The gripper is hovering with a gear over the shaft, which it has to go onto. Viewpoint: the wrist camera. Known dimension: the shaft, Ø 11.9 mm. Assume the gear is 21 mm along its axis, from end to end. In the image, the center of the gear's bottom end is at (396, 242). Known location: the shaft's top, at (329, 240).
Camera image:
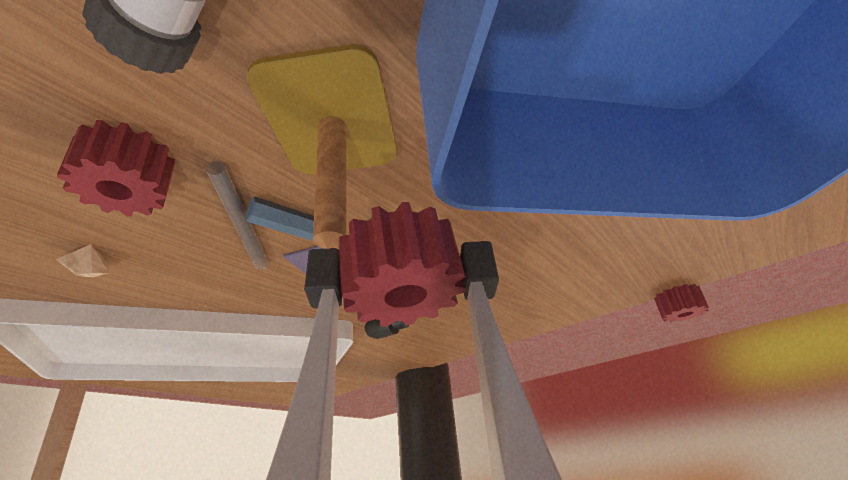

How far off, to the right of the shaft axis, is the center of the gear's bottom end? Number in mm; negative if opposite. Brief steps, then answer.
Leading end at (396, 242), shaft at (329, 240)
Gap along the axis ≈ 9.5 mm
Pushed straight on, it lands at (395, 218)
Its miss has a component of 65.5 px right
Scale that way ≈ 2.88 px/mm
Offset = 65.5 / 2.88 = 22.7 mm
Answer: 22.7

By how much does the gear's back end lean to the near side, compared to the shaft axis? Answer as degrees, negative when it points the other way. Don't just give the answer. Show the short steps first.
Leading end at (396, 242)
20 mm back along its center line: (405, 293)
If it were straight, that would be at (400, 297)
The difference has a component of 3.1 px to the near side
At about 1.4 px/mm, that's 3.1 / 1.4 = 2.2 mm
Its back end leans asin(2.2 / 20) = 6° that way, so its leading end points to the far side
Answer: 6

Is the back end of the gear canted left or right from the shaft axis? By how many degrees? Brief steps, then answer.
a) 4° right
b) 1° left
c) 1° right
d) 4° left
Leading end at (396, 242)
20 mm back along its center line: (405, 293)
If it were straight, that would be at (400, 297)
The difference has a component of 4.4 px right
At about 3.27 px/mm, that's 4.4 / 3.27 = 1.3 mm
Its back end leans asin(1.3 / 20) = 4° that way, so its leading end points left
Answer: a

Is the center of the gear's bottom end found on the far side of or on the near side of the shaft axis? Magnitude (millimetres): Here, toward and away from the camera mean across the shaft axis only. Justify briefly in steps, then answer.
Leading end at (396, 242), shaft at (329, 240)
Gap along the axis ≈ 9.5 mm
Pushed straight on, it lands at (395, 218)
Its miss has a component of 21.3 px to the near side
Scale that way ≈ 1.58 px/mm
Offset = 21.3 / 1.58 = 13.5 mm
Answer: 13.5 mm to the near side
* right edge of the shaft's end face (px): (346, 240)
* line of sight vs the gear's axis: 52°
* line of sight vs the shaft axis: 58°
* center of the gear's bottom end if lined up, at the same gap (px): (329, 263)
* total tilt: 7°
